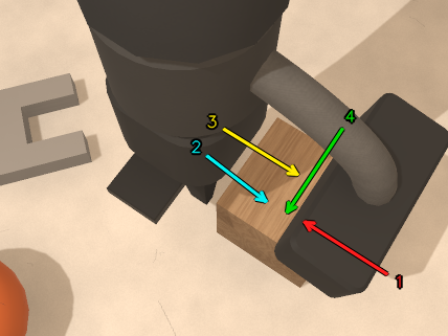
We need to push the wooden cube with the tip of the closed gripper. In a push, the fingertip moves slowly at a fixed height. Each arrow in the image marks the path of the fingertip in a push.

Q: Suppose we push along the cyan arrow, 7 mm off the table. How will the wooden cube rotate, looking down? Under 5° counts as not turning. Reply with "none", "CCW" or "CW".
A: none
